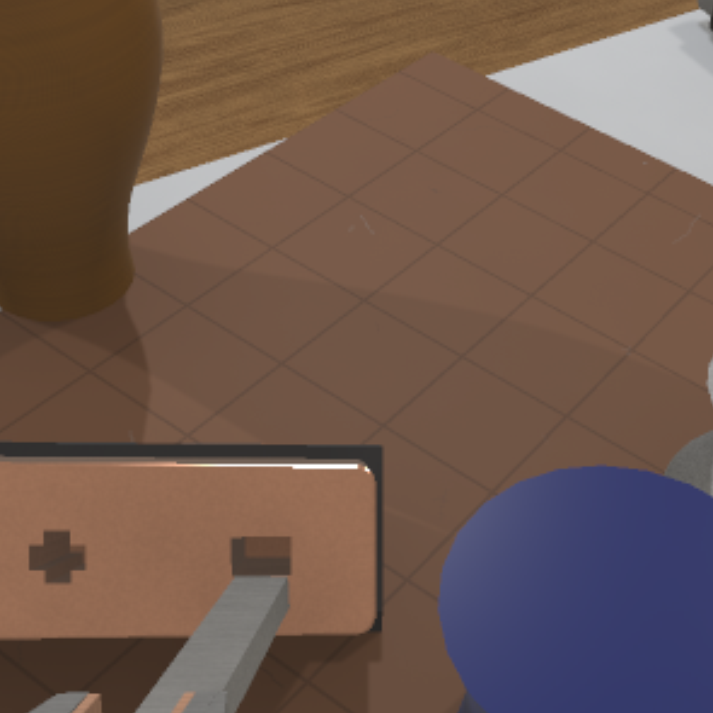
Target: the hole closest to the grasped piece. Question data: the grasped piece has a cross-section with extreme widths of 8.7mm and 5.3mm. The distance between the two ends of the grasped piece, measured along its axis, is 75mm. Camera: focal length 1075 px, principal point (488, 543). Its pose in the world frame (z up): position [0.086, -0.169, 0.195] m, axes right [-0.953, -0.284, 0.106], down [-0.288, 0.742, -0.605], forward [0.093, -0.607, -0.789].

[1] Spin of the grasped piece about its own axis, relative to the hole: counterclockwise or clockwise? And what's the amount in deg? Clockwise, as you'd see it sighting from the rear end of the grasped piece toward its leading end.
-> 1° counterclockwise
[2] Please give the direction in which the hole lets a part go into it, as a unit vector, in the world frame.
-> [0.25, -0.64, -0.73]
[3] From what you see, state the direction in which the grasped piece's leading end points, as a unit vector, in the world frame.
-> [0.18, -0.77, -0.61]
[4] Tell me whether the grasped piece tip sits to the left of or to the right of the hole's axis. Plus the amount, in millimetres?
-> 0 mm
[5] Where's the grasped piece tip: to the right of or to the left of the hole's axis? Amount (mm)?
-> 0 mm
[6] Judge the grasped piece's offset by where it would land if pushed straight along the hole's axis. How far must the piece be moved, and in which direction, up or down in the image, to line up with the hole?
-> 6 mm up
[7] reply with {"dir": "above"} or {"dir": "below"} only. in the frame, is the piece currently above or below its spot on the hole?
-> {"dir": "below"}
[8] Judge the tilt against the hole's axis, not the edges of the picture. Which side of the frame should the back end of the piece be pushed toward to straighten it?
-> Right
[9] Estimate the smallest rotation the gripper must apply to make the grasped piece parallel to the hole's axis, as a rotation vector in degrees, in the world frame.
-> [10, -1, 4]
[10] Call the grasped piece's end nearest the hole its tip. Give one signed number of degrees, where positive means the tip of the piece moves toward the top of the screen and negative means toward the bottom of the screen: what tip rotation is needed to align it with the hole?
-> -9
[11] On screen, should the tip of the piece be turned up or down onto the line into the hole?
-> down
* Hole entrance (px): (261, 556)
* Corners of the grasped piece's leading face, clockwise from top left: (235, 576), (288, 576), (289, 606), (237, 607)
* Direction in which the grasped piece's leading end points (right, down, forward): [-0.02, -0.26, 0.97]
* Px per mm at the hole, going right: 6.1
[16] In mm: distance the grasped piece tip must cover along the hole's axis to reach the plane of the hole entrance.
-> Unclear when looking along the axis: probably 0 to 7 mm. A side view would help.
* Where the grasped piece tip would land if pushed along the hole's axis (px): (263, 589)
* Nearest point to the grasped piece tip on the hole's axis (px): (260, 558)
